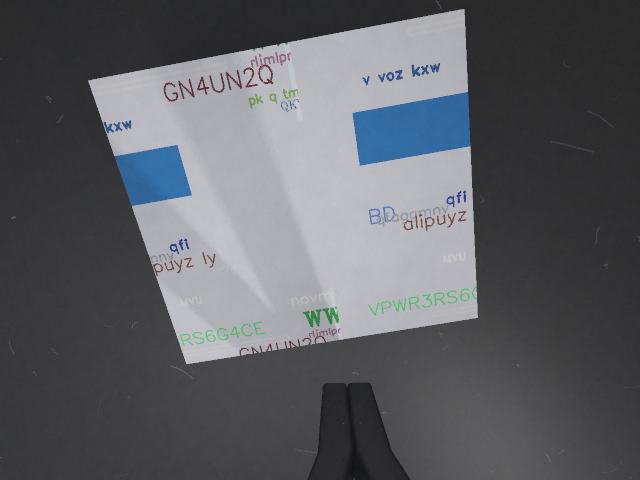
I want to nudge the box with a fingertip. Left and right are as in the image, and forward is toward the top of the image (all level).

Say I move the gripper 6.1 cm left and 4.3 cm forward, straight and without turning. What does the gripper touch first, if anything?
The box

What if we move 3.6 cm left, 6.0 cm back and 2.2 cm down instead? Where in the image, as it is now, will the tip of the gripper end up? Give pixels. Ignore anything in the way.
[253, 479]
